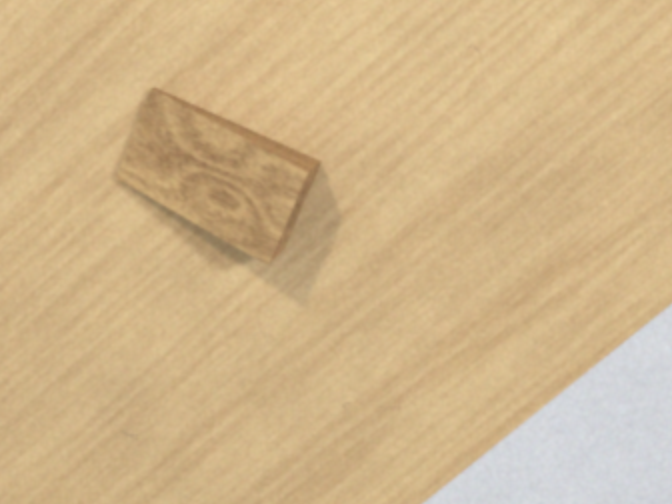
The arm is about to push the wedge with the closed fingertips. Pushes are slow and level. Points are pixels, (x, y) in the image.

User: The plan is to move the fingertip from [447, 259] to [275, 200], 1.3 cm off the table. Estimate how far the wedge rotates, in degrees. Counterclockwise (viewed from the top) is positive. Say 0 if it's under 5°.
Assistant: 0

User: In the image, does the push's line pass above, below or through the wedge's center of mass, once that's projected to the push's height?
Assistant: Through it

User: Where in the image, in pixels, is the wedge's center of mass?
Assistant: [234, 181]

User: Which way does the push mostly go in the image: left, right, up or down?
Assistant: left
